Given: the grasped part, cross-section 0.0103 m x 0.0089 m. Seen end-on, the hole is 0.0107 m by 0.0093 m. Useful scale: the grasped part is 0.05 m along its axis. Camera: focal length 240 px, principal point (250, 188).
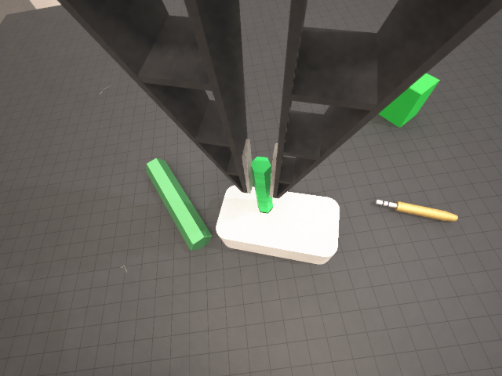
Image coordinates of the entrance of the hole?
(265, 206)

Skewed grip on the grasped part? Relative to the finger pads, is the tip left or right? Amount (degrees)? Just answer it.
right, 4°

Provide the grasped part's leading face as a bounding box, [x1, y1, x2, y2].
[258, 199, 272, 212]

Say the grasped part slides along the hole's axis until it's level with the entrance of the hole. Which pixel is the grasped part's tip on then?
(265, 206)

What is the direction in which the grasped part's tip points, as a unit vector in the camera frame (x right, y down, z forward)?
[0.10, 0.47, 0.88]

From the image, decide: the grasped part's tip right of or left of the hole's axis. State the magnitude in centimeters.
0.00 cm

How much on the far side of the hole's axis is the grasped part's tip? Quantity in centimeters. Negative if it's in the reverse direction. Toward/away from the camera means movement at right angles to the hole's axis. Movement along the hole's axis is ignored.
-0.01

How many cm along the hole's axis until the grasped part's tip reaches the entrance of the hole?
0.14 cm

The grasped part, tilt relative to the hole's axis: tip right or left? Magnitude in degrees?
0°

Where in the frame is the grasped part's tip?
(265, 206)

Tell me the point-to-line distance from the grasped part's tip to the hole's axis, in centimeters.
0.01 cm
